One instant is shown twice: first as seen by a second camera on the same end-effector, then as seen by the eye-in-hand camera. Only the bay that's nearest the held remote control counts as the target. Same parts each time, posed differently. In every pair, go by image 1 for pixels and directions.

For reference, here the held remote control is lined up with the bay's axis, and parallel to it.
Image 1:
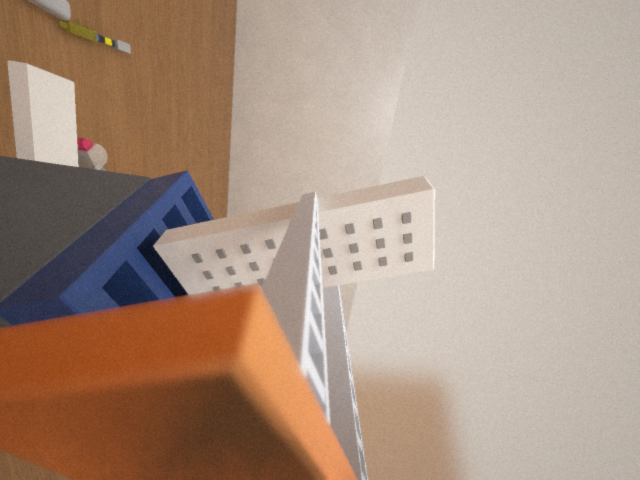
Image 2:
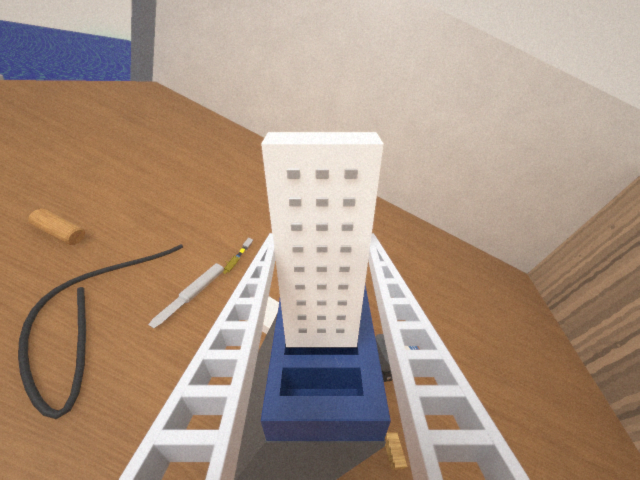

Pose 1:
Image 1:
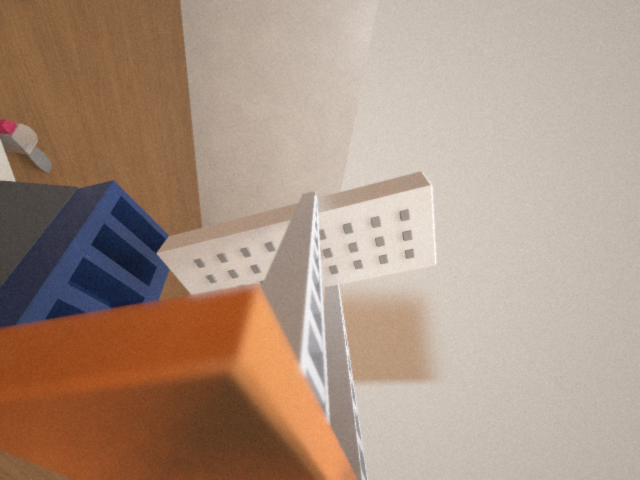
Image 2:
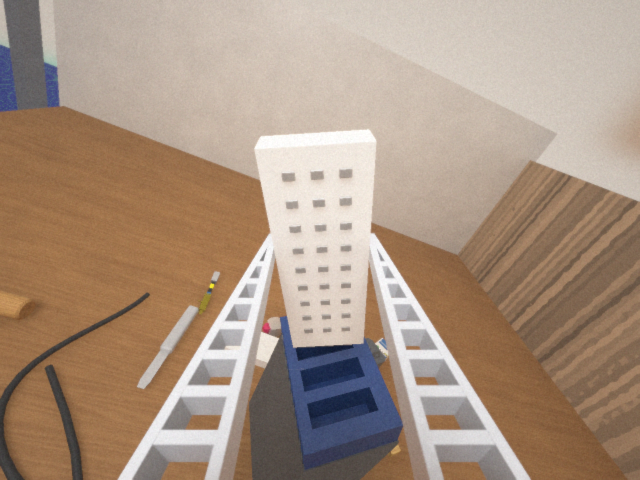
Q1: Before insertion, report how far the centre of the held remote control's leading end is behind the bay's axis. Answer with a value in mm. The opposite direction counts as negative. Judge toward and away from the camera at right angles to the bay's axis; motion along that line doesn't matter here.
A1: -6.0

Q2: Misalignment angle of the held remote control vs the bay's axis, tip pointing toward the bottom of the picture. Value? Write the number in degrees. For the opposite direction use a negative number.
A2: +2

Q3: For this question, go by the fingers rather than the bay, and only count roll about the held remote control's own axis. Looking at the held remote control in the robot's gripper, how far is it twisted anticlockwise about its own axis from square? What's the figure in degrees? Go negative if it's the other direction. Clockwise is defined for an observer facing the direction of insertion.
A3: +1
